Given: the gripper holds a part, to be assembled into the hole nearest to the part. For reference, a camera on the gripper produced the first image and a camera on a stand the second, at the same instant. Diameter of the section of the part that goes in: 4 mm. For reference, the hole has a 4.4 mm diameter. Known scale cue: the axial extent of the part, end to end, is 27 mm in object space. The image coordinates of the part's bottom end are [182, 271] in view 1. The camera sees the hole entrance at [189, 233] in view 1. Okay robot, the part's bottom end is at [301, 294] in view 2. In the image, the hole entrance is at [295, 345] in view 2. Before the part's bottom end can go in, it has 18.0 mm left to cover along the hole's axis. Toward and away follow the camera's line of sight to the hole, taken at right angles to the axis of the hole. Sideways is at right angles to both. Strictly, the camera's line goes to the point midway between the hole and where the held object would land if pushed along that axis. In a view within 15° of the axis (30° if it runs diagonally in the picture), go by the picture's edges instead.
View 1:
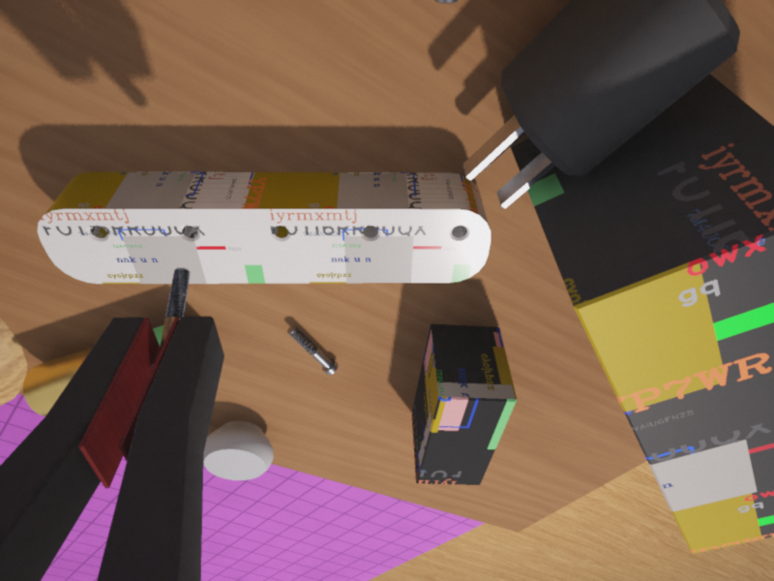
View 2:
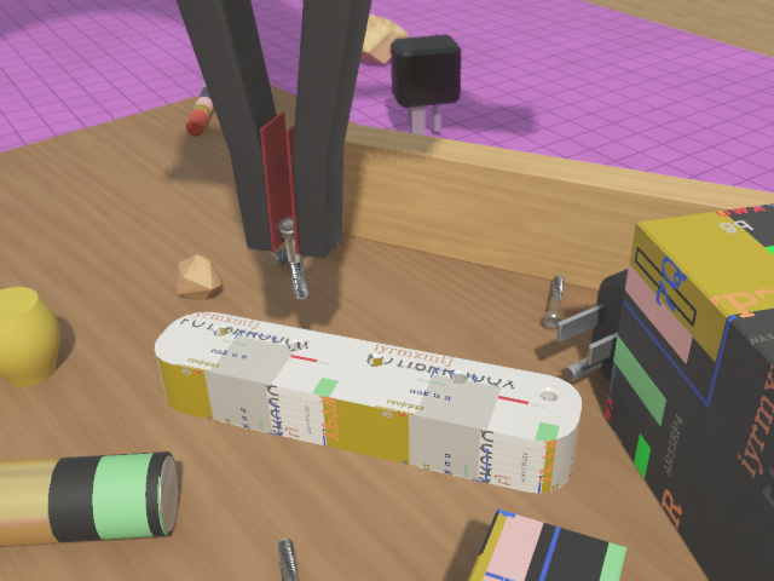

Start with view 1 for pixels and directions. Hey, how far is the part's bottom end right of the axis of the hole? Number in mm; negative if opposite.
+1.9

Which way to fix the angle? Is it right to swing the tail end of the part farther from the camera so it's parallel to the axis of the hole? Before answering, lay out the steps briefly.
Tip at [182, 271]
10 mm back along its center line: [176, 305]
If it were straight, that would be at [171, 299]
The difference has a component of 4.9 px farther from the camera
At about 2.88 px/mm, that's 4.9 / 2.88 = 1.7 mm
Its tail end leans asin(1.7 / 10) = 10° that way, so its tip points closer to the camera
=> No

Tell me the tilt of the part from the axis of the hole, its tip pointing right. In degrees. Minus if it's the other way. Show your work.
Tip at [182, 271]
10 mm back along its center line: [176, 305]
If it were straight, that would be at [171, 299]
The difference has a component of 6.9 px right
At about 4.47 px/mm, that's 6.9 / 4.47 = 1.5 mm
Its tail end leans asin(1.5 / 10) = 9° that way, so its tip points left
=> -9

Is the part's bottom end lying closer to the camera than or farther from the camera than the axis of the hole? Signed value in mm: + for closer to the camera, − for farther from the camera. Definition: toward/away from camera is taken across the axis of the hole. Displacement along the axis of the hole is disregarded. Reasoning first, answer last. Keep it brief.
View 1: tip at [182, 271], hole at [189, 233]
View 2: tip at [301, 294], hole at [295, 345]
Let g be the gap along the axis, d the offset away from view 1's camera, and s the offset to the right in view 1
s ≈ 1.9 mm
In view 1 it looks 9.6 mm out along the axis: 0.65 g + 0.76 d - 0.01 s = 9.6
In view 2 it looks 14.2 mm out along the axis: 0.79 g - 0.33 d - 0.51 s = 14.2
Solving: g = 18.0 mm, d = -2.8 mm
=> +2.8
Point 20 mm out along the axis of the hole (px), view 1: [169, 281]
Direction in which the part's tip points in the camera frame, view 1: [-0.07, -0.83, 0.55]
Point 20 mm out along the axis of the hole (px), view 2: [289, 289]
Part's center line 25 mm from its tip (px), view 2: [290, 230]
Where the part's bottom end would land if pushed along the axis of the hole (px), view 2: [306, 344]
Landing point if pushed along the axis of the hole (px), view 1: [199, 229]
